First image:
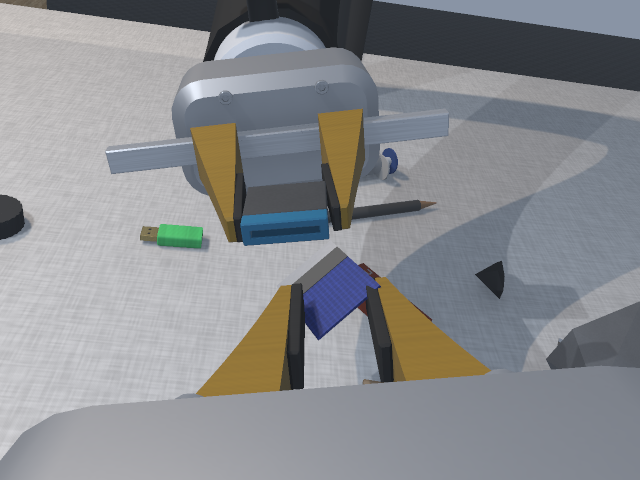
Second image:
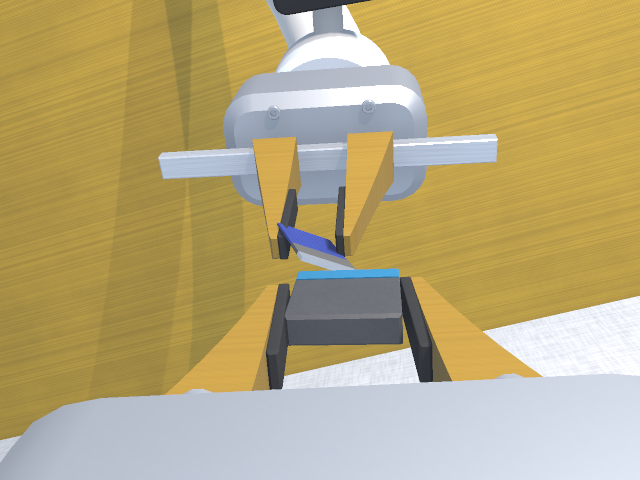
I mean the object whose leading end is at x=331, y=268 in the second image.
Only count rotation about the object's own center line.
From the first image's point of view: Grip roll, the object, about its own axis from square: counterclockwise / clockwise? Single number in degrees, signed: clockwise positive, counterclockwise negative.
-29.3
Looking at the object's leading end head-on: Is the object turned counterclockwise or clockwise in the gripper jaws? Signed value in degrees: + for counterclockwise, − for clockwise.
-29.3
